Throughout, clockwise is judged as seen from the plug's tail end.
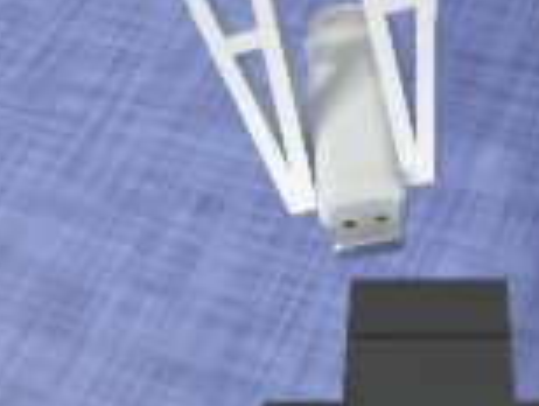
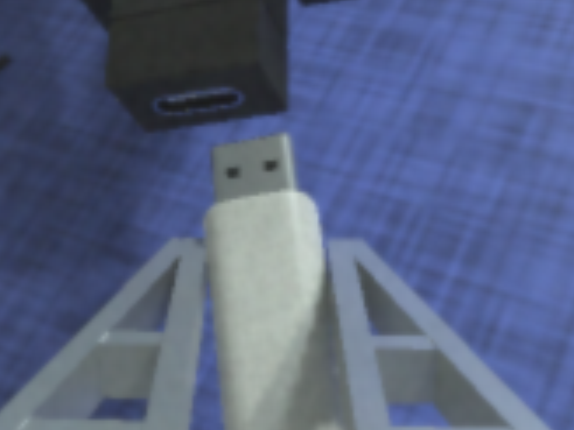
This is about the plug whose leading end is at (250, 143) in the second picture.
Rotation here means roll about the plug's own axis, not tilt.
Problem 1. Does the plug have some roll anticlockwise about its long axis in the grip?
Yes
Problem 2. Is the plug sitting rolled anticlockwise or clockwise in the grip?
Anticlockwise
